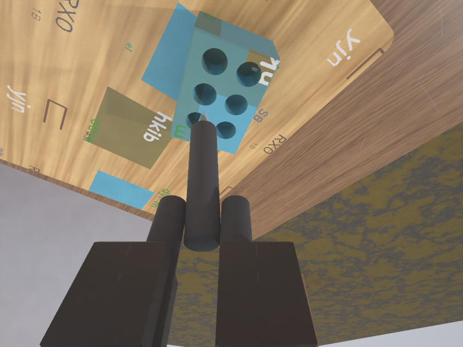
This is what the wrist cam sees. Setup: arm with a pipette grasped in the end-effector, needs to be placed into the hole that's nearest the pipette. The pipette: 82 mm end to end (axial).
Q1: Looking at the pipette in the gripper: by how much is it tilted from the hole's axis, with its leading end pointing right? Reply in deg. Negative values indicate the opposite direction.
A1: -5

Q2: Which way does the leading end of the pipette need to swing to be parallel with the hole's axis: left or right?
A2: right

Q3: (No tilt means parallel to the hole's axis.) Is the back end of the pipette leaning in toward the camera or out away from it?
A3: away

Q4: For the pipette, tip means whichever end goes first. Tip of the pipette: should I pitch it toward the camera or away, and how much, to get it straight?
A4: Away, 4°

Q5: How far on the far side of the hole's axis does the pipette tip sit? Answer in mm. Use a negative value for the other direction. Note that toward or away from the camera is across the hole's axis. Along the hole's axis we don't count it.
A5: -1.0
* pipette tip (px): [203, 111]
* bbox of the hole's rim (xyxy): [192, 83, 216, 105]
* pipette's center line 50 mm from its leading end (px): [203, 177]
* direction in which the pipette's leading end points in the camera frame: [-0.07, -0.77, 0.64]
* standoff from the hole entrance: 22.0 mm
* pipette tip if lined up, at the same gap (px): [201, 112]
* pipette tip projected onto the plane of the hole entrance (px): [206, 93]
